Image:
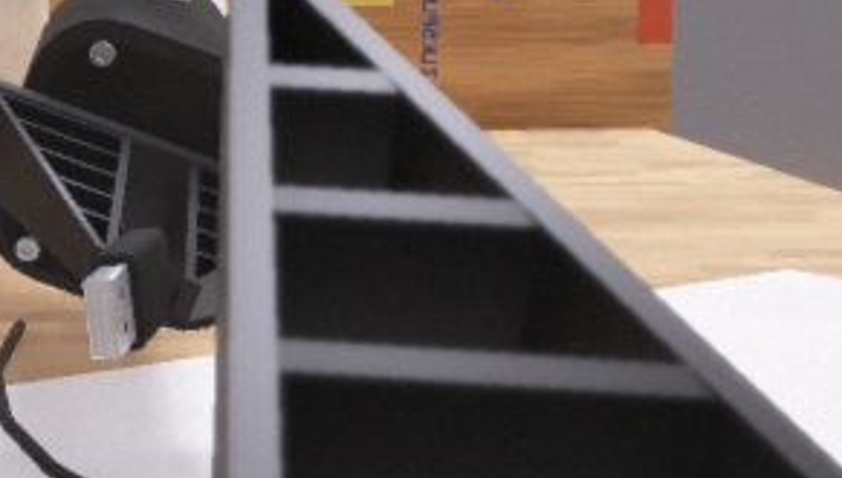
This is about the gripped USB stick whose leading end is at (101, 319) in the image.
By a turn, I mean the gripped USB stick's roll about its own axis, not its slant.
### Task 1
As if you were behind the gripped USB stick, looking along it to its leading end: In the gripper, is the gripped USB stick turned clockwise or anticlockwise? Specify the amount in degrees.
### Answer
Clockwise, 29°
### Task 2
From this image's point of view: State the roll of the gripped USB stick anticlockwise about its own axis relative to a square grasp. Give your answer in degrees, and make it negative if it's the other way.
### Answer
+29
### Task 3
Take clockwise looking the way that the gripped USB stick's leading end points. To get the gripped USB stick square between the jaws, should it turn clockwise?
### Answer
No
